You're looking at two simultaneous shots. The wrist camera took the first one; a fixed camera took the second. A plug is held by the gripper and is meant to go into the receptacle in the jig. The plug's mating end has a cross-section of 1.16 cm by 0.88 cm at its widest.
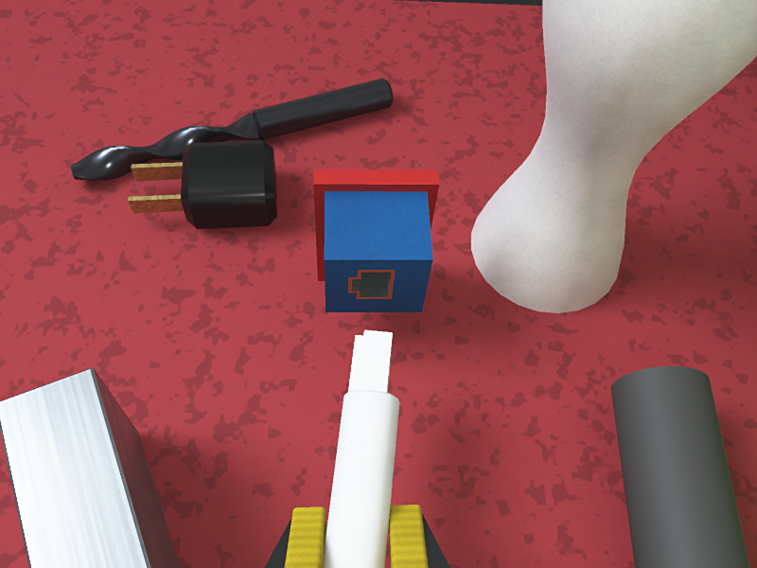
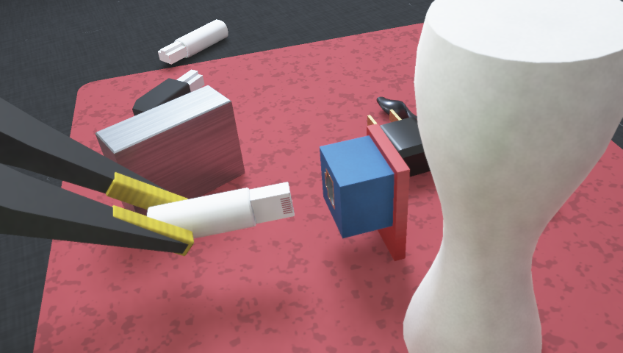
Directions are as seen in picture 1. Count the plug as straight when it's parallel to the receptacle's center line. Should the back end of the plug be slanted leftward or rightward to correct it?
It should be slanted rightward.
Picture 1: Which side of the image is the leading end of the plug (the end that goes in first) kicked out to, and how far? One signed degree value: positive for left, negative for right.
-8°
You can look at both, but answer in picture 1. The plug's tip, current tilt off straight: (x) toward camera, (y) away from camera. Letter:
x
